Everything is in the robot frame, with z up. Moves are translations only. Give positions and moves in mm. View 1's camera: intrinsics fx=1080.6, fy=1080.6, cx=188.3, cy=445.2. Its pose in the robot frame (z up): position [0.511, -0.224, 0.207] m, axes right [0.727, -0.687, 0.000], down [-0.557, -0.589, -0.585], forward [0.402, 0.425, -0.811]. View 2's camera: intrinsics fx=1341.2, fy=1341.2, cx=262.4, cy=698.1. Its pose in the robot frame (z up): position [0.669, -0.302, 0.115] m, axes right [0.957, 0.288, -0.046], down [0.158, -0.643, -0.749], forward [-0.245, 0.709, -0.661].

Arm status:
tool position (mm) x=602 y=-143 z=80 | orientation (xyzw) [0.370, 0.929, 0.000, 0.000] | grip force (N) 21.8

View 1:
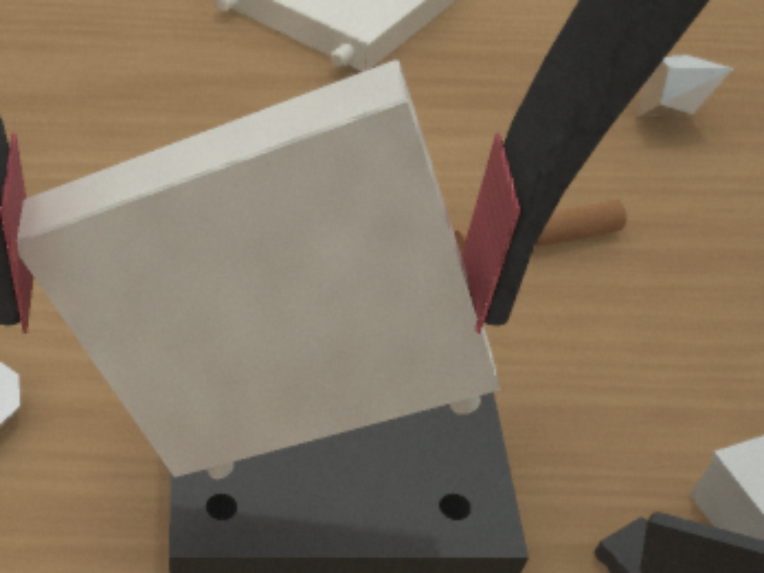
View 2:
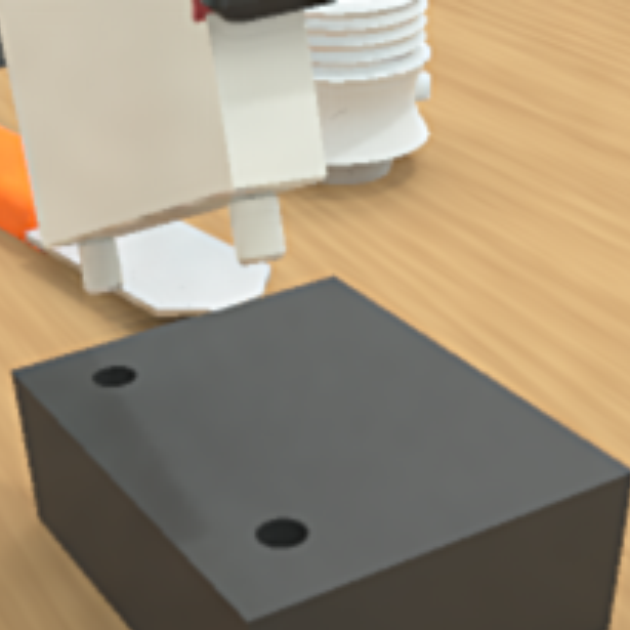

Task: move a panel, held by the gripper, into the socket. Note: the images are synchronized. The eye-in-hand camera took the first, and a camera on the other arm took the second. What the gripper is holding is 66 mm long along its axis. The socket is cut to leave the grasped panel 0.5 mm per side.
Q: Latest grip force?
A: 21.8 N
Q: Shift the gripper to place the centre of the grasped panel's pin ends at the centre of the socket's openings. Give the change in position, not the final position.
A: x=1 y=-2 z=-22
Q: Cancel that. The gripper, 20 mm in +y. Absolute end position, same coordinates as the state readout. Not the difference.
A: x=602 y=-123 z=80
